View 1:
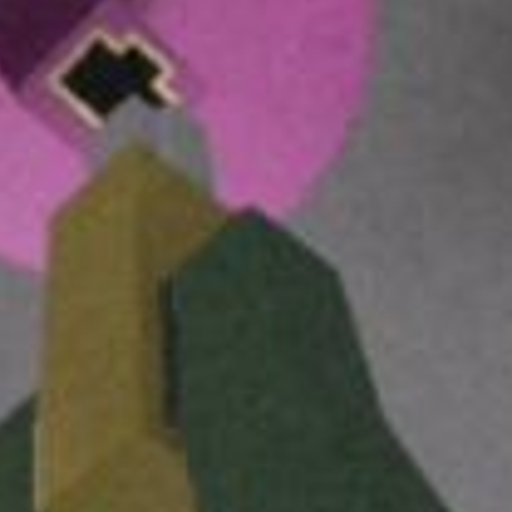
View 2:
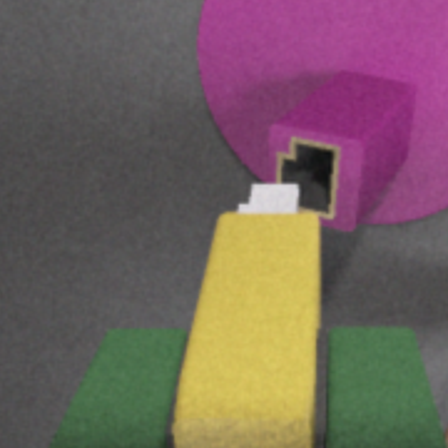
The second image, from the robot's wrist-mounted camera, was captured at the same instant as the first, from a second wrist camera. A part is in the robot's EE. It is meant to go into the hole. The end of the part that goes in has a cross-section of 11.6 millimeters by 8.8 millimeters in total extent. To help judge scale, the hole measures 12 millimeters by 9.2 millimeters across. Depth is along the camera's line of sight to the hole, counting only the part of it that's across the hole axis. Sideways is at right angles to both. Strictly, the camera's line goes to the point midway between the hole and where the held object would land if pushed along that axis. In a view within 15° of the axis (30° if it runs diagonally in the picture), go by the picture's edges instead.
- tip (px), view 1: [153, 144]
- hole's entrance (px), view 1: [114, 92]
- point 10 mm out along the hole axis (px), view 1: [135, 114]
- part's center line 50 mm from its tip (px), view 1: [162, 472]
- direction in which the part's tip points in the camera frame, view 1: [-0.01, -0.68, 0.73]
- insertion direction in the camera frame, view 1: [-0.25, -0.45, 0.86]
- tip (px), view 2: [276, 217]
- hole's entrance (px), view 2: [312, 178]
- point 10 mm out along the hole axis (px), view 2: [289, 202]
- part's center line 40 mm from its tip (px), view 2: [257, 381]
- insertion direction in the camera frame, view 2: [0.34, -0.59, 0.73]
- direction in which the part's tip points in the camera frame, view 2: [0.00, -0.63, 0.77]
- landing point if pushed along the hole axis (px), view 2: [317, 174]
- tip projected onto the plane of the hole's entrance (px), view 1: [115, 103]

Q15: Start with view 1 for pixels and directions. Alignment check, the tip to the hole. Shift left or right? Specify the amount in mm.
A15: left, 0.1 mm

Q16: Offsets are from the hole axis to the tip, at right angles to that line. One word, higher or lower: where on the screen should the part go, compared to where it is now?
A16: higher

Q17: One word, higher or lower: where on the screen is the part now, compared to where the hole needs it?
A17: lower

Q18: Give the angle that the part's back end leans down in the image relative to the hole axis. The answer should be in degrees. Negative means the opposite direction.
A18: 15.1

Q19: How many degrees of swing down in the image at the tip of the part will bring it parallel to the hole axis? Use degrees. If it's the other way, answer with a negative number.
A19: 15.1

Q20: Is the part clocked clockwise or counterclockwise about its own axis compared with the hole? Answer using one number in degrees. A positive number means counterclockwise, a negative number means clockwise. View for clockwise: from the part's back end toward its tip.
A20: 4.6

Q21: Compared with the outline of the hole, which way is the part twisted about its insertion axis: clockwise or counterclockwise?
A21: It's twisted counterclockwise.
